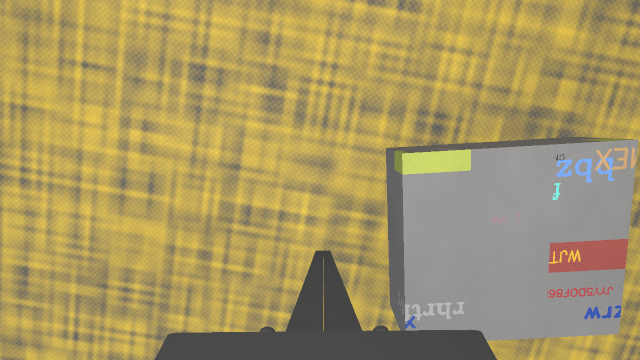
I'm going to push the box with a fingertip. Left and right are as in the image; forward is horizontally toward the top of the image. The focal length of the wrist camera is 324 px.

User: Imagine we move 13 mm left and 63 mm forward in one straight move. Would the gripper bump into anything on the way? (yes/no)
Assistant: no
